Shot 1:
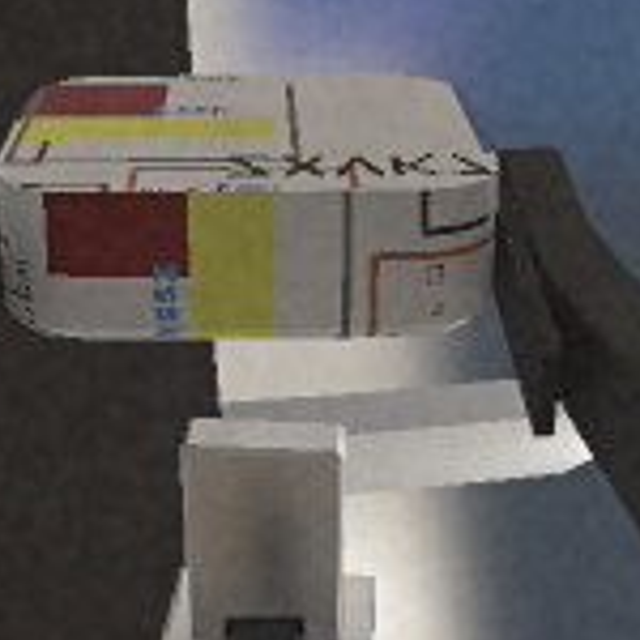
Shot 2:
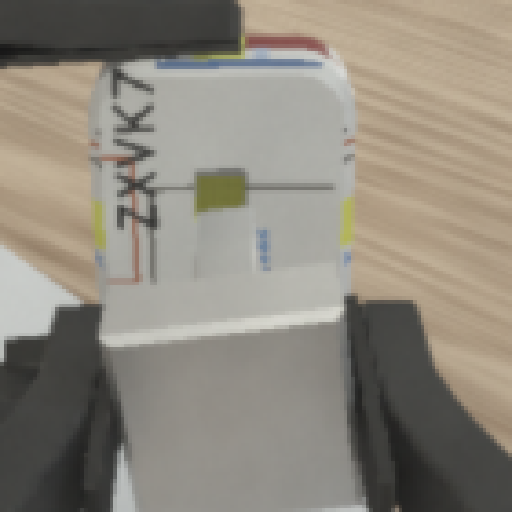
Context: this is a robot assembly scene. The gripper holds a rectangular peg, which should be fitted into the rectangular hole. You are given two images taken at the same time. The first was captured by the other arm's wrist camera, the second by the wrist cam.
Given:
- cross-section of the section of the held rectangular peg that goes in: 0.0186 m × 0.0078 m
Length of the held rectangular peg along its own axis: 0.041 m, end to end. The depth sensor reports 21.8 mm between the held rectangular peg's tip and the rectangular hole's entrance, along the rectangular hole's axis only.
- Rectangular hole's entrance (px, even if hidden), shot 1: (234,267)
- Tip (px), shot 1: (264,434)
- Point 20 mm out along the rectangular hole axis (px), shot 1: (237,428)
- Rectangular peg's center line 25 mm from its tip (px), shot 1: (267,606)
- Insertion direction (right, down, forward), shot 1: [0.01, -0.95, -0.30]
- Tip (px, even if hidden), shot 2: (232,268)
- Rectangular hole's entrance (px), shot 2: (220,225)
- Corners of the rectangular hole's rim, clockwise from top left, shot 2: (193,169), (246,168), (247,280), (196,280)
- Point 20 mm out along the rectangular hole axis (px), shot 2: (220,283)
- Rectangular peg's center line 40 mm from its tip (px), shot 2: (237,425)
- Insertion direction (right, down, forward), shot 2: [-0.07, -0.45, 0.89]
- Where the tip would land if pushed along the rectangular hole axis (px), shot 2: (232,207)
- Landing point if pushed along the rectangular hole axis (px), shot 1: (262,261)

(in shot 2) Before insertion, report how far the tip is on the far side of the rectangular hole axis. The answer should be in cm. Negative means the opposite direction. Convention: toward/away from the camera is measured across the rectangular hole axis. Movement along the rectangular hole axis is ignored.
-0.3

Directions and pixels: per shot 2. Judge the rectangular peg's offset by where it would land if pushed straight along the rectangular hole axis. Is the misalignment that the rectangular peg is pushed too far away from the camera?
No

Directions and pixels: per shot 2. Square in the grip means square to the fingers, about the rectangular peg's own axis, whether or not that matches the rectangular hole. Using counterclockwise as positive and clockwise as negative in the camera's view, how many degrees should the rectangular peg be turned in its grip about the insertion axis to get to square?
-7°

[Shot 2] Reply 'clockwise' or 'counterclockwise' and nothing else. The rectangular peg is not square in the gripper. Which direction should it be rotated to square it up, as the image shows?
clockwise

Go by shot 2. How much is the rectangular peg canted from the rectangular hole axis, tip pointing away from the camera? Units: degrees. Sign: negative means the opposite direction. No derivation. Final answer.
0

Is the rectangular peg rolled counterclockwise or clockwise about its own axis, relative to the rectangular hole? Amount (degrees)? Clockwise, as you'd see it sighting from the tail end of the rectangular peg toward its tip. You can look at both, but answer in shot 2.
Counterclockwise, 7°

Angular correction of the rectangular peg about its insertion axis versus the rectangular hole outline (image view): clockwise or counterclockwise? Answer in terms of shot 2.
clockwise
